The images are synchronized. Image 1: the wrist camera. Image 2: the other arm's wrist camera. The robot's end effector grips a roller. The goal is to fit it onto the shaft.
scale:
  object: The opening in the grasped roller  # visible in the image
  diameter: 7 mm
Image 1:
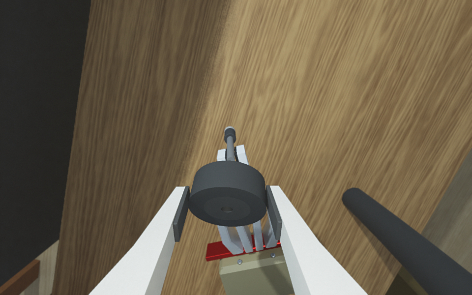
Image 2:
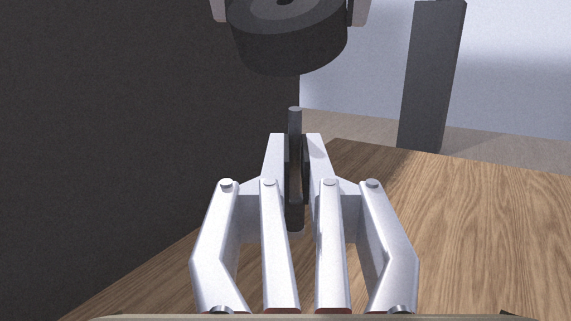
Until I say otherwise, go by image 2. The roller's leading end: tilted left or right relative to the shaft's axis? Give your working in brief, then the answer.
Leading end at (292, 44)
10 mm back along its center line: (288, 22)
If it were straight, that would be at (293, 19)
The difference has a component of 4.0 px left
At about 2.42 px/mm, that's 4.0 / 2.42 = 1.7 mm
Its rear end leans asin(1.7 / 10) = 10° that way, so its leading end points right
Final answer: right

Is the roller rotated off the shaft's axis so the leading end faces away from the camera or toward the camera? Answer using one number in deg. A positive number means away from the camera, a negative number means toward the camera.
21
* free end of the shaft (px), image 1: (230, 161)
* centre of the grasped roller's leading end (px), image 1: (229, 183)
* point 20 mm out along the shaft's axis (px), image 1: (231, 173)
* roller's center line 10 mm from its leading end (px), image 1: (228, 196)
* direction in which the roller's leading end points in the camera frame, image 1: [0.06, -0.69, 0.72]
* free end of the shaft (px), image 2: (295, 108)
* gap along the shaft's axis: 29.9 mm
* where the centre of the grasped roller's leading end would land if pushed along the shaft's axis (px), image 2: (292, 109)
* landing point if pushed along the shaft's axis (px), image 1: (229, 162)
